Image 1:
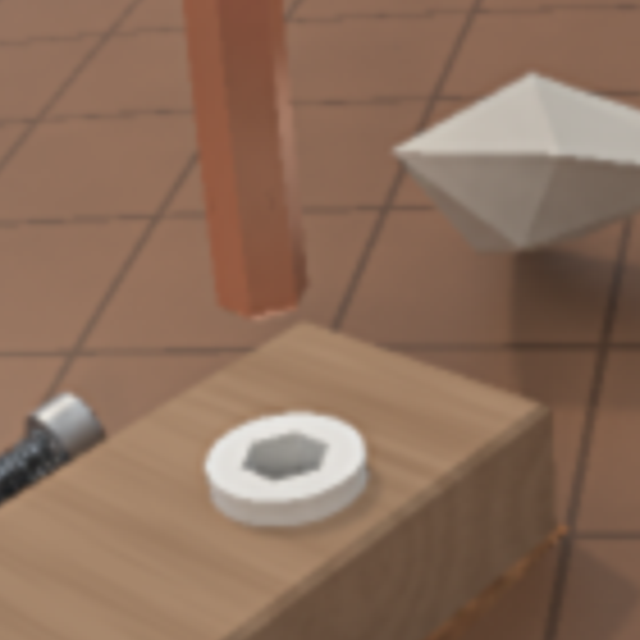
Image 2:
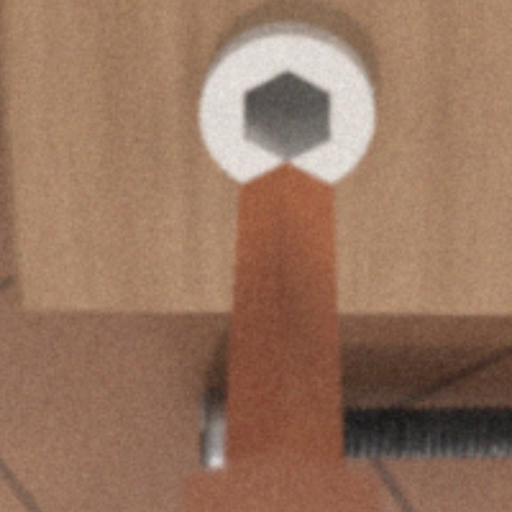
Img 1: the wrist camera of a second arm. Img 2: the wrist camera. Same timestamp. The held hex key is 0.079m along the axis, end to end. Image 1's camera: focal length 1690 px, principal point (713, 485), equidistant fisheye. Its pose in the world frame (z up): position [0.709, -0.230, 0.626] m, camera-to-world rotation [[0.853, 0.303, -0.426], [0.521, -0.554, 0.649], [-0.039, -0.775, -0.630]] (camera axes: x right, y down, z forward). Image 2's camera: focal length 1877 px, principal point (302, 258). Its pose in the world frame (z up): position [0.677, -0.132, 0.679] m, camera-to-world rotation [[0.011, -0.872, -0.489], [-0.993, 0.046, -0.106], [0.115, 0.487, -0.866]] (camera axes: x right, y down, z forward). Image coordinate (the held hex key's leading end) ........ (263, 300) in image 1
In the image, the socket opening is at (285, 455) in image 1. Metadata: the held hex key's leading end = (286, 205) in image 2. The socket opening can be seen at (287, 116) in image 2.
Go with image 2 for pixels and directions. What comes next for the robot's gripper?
It's lined up and straight, so guide it straight in.
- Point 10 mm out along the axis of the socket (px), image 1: (272, 362)
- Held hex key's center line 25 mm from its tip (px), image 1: (235, 31)
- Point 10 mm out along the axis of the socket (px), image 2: (286, 168)
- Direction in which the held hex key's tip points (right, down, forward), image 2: [0.00, -0.48, 0.88]
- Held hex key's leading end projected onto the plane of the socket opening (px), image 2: (287, 118)
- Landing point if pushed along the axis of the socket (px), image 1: (284, 455)
